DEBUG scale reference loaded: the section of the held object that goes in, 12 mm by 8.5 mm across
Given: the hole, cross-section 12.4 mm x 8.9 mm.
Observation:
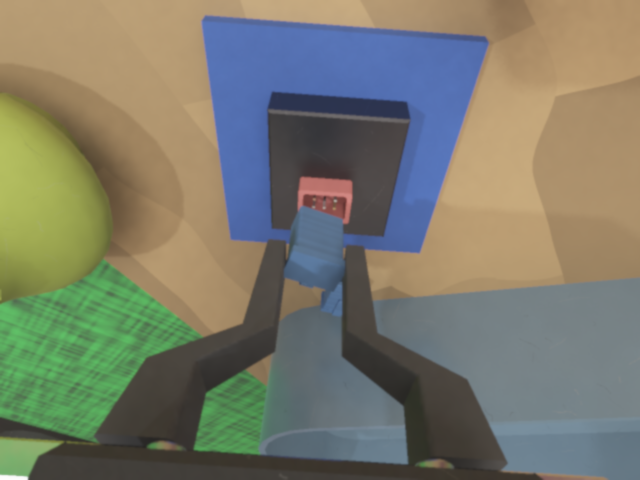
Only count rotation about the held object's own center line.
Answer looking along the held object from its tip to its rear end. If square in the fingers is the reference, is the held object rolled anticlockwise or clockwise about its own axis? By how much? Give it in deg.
anticlockwise, 18 degrees

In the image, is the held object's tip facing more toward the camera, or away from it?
away

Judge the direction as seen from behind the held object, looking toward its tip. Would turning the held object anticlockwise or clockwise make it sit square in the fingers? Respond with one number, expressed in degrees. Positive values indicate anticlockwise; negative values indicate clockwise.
18

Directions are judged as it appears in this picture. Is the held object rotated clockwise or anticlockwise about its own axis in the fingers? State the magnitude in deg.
clockwise, 18 degrees
